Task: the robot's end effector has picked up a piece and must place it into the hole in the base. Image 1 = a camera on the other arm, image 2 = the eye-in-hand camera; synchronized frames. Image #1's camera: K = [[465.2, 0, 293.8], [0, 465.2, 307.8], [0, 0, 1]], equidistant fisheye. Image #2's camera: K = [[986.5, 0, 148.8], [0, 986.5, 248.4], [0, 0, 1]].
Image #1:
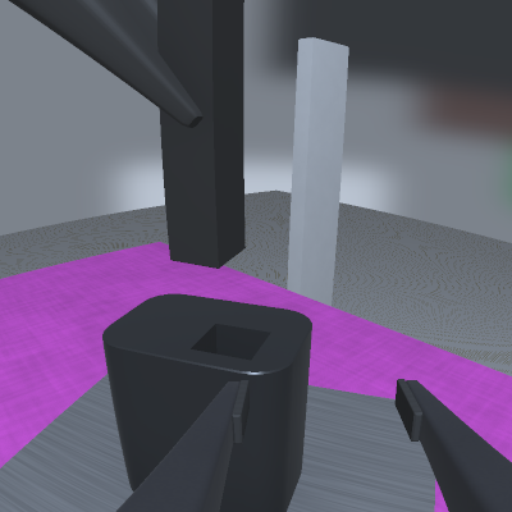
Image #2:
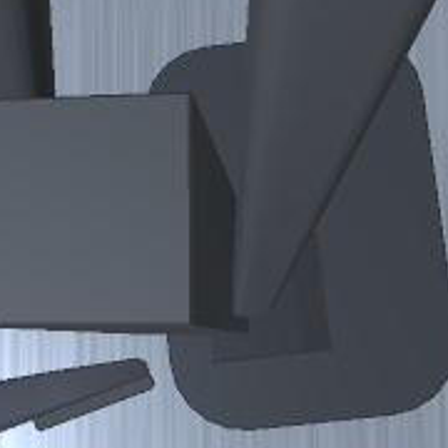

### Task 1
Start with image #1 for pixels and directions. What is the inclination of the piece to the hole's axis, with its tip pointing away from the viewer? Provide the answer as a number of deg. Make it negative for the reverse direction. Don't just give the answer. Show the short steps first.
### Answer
If it were straight, the piece would be seen about 74° from end-on
It's seen about 68° from end-on
Its rear end leans 74 - 68 = 6° toward the viewer, so its tip points away from the viewer
Answer: +6

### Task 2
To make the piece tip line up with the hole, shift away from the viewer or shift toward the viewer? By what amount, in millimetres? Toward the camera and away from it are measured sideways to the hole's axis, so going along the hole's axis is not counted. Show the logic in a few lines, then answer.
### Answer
Tip at [208, 254], hole at [232, 340]
Gap along the axis ≈ 31.6 mm
Pushed straight in, it lands at [211, 356]
Its miss has a component of 15.8 px toward the viewer
Scale that way ≈ 1.52 px/mm
Offset = 15.8 / 1.52 = 10.4 mm
Answer: 10.4 mm away

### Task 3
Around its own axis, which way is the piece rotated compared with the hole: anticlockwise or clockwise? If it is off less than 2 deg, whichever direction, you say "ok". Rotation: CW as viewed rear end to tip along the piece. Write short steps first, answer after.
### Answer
Across its tip, its midline runs from [185, 250] to [232, 258]
Matched to the hole, that would run from [184, 251] to [234, 257]
So it's rolled about 6° clockwise
Answer: clockwise

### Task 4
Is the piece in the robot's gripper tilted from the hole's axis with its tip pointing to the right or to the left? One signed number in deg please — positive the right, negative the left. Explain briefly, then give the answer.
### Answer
Tip at [208, 254]
50 mm back along its center line: [201, 66]
If it were straight, that would be at [210, 67]
The difference has a component of 8.2 px to the left
At about 4.03 px/mm, that's 8.2 / 4.03 = 2.0 mm
Its rear end leans asin(2.0 / 50) = 2° that way, so its tip points to the right
Answer: +2
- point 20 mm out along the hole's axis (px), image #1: [231, 281]
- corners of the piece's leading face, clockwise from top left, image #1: [170, 260], [199, 241], [245, 248], [219, 269]
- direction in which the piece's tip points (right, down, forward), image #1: [-0.02, 0.87, 0.49]
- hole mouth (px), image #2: [265, 297]
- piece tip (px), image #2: [193, 279]
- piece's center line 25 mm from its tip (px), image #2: [170, 266]
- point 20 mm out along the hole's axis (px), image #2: [275, 289]
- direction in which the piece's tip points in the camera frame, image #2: [0.15, 0.09, 0.98]
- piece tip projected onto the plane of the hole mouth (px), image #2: [192, 294]

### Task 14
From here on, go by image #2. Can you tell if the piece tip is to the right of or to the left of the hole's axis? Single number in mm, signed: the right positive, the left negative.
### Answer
-12.3

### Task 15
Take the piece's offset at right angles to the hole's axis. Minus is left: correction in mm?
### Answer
12.3 mm
